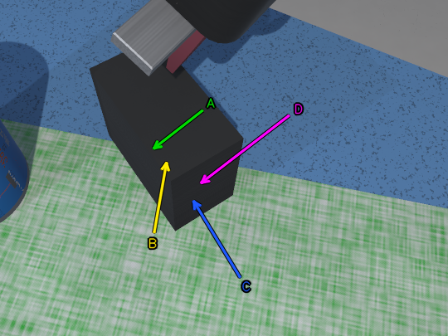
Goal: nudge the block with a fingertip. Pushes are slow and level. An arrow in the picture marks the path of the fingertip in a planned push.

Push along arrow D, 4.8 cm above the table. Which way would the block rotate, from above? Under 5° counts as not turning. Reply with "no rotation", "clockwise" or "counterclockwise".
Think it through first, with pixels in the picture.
The push goes from (288, 115) to (201, 182).
In the picture, it goes mostly left.
The center of mass is at (166, 136). Projected to the push's height, it's at (165, 125).
The push's line passes below the center of mass.
Pushing left, below the center of mass, turns it clockwise.
Answer: clockwise
